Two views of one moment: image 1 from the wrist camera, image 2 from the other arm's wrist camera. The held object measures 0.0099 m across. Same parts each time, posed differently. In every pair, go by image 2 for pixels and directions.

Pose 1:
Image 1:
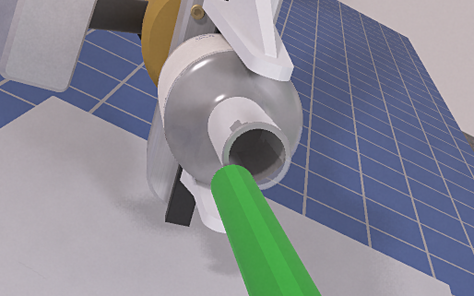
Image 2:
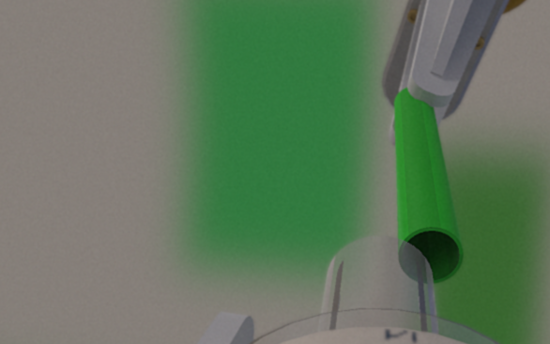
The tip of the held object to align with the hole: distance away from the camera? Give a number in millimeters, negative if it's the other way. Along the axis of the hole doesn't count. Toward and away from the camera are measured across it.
3

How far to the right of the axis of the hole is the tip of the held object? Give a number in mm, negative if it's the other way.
8
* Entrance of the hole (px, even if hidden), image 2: (379, 281)
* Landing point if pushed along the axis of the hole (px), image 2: (431, 262)

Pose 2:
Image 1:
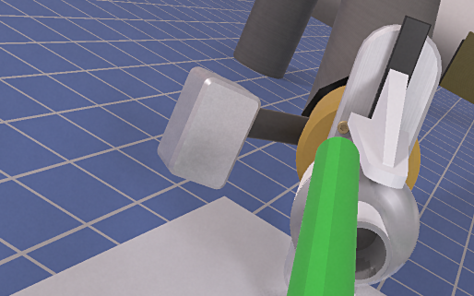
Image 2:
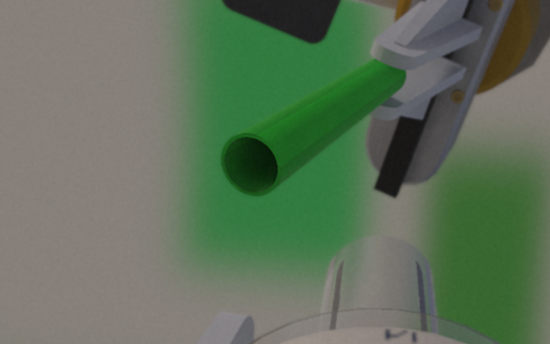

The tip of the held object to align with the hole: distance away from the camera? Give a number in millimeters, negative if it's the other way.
10

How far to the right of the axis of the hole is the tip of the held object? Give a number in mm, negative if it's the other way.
-22
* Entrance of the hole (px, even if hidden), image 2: (379, 281)
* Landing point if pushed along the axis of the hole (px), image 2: (240, 187)

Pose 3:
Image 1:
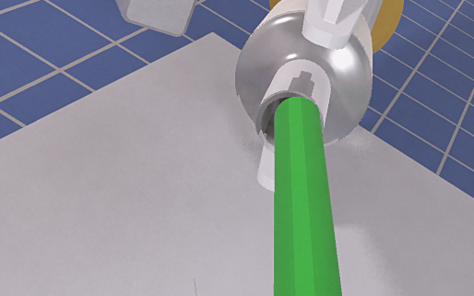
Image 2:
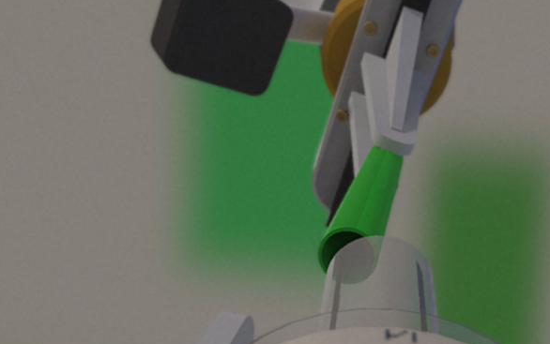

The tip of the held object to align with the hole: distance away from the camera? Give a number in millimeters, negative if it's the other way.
-1

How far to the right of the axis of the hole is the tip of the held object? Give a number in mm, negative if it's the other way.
-5
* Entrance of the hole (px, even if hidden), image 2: (379, 281)
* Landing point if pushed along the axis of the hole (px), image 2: (344, 285)

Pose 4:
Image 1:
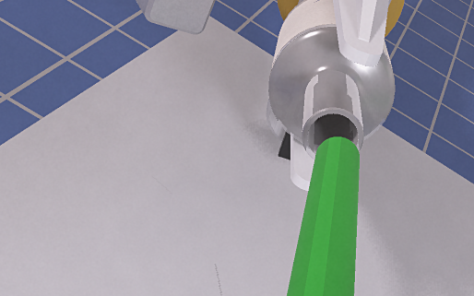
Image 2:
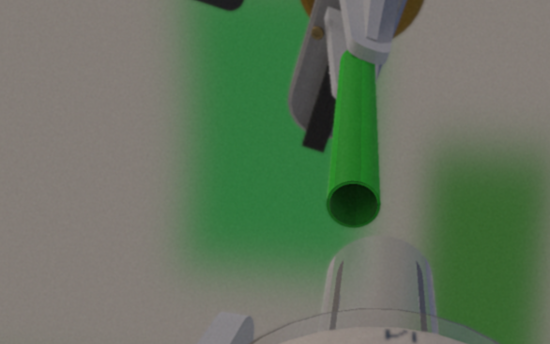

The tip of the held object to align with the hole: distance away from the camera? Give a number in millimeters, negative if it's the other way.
1

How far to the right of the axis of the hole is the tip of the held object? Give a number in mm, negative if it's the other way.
-5
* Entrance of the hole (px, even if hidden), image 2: (379, 281)
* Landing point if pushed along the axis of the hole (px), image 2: (346, 272)
